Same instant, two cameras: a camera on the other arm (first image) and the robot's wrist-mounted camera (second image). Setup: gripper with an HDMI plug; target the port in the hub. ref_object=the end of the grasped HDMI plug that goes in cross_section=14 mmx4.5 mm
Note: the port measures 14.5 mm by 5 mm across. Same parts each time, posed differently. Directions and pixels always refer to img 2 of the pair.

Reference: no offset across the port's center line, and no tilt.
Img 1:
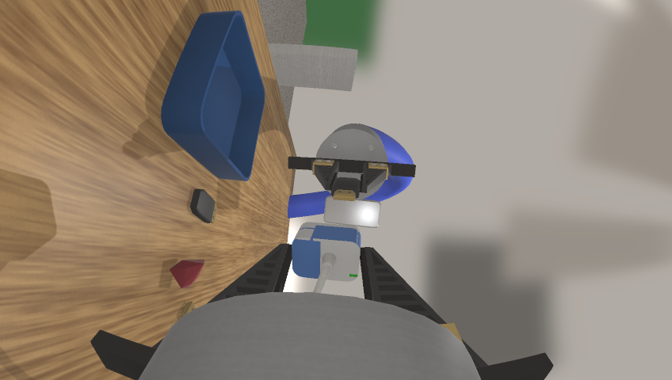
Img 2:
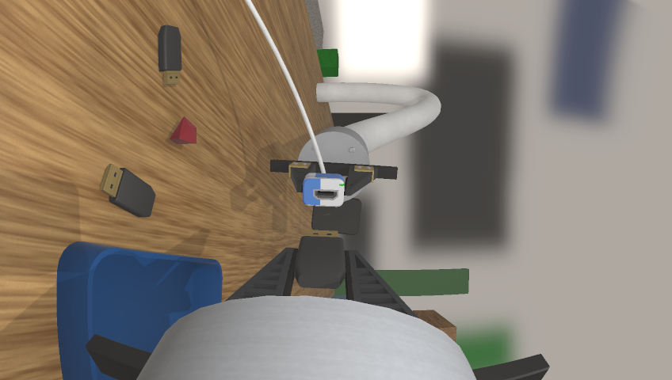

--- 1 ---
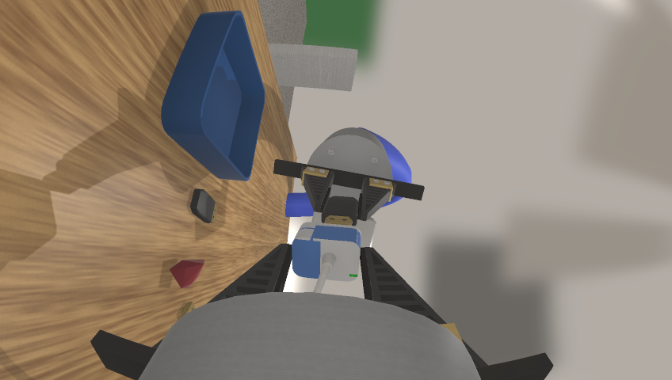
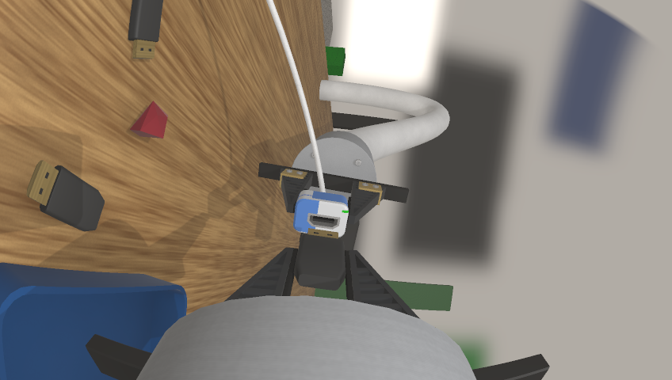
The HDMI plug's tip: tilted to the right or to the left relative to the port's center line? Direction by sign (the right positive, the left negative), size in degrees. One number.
0
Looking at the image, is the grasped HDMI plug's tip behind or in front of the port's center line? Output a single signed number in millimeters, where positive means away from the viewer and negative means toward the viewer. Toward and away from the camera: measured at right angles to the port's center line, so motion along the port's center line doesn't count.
-0.1
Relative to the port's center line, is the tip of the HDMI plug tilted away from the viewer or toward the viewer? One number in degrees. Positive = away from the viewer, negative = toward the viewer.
0
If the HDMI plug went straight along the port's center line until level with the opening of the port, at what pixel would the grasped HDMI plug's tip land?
(323, 221)
